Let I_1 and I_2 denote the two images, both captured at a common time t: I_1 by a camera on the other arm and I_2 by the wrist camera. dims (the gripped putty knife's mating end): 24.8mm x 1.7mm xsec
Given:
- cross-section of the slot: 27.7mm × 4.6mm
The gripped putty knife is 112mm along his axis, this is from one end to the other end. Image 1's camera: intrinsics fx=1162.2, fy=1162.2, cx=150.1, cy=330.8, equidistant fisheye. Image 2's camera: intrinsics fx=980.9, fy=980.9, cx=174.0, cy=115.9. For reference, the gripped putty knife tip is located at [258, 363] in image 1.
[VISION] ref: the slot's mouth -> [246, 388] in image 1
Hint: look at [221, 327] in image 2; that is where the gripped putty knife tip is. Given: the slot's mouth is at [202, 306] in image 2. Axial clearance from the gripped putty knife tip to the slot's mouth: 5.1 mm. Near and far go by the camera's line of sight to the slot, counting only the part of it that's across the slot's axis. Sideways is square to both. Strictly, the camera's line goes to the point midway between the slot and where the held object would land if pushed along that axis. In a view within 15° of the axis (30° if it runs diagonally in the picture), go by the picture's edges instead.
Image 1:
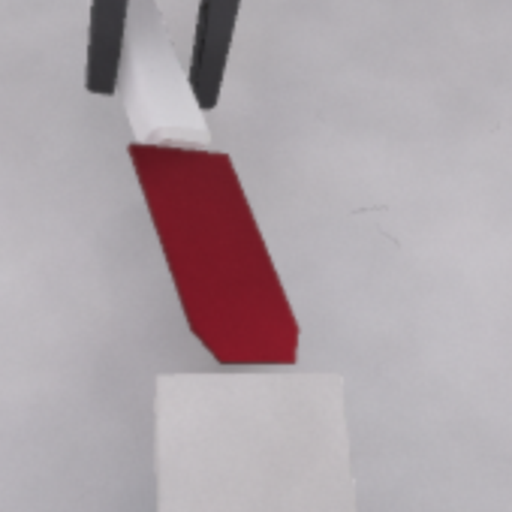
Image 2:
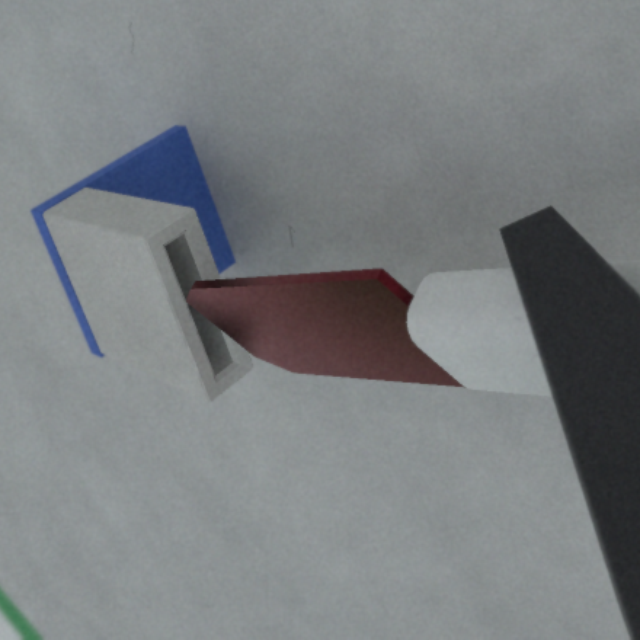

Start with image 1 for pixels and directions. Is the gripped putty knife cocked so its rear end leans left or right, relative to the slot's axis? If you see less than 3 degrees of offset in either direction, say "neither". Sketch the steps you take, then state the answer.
Leading end at [258, 363]
50 mm back along its center line: [186, 170]
If it were straight, that would be at [241, 167]
The difference has a component of 55.4 px left
At about 4.62 px/mm, that's 55.4 / 4.62 = 12.0 mm
Its rear end leans asin(12.0 / 50) = 14° that way, so its leading end points right
Answer: Left
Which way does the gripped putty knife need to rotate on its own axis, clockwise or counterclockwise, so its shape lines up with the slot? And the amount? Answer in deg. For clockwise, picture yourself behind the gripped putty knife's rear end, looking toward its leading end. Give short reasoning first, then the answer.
Across its leading end, its midline runs from [221, 362] to [294, 363]
Matched to the slot, that would run from [216, 373] to [300, 353]
So it's rolled about 24° counterclockwise
Answer: Clockwise, 24 degrees
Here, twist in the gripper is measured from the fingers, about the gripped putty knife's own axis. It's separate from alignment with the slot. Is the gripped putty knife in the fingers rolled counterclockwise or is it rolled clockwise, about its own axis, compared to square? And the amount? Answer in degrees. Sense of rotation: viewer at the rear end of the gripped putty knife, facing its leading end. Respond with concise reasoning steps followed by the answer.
Across its leading end, its midline runs from [221, 362] to [294, 363]
Square in the fingers, that would run from [218, 367] to [298, 359]
So it's rolled about 10° counterclockwise
Answer: Counterclockwise, 10 degrees
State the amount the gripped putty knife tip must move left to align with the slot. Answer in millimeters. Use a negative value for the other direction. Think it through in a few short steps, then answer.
Leading end at [258, 363], slot at [246, 388]
Gap along the axis ≈ 5.1 mm
Pushed straight in, it lands at [260, 386]
Its miss has a component of 14.5 px right
Scale that way ≈ 5.25 px/mm
Offset = 14.5 / 5.25 = 2.8 mm
Answer: +2.8
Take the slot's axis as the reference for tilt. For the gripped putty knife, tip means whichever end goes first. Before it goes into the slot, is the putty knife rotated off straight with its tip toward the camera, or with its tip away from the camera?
It's rotated with its tip away from the camera.
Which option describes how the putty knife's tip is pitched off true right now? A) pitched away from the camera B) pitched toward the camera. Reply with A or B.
A
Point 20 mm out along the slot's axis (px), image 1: [239, 302]
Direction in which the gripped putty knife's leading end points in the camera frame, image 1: [0.26, 0.81, -0.52]
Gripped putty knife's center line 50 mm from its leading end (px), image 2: [412, 330]
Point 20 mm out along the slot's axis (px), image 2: [275, 330]
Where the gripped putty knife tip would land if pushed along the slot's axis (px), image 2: [204, 321]
